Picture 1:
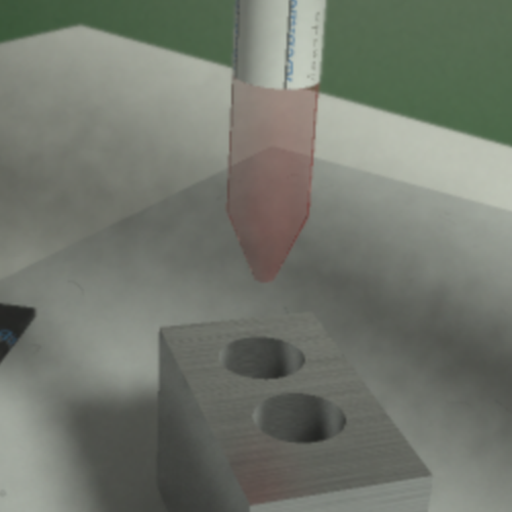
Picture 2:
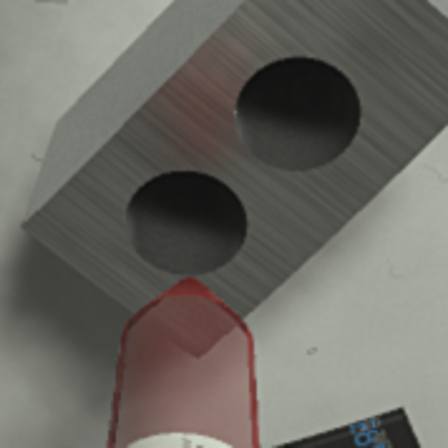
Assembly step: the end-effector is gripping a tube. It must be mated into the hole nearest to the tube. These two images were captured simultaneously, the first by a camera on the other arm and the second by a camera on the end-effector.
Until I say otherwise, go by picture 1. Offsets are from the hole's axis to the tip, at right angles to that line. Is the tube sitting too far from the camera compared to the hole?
No
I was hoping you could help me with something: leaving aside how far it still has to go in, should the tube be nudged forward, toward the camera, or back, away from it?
back
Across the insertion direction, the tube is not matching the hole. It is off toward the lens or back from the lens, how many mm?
Toward the lens, 0.8 mm.
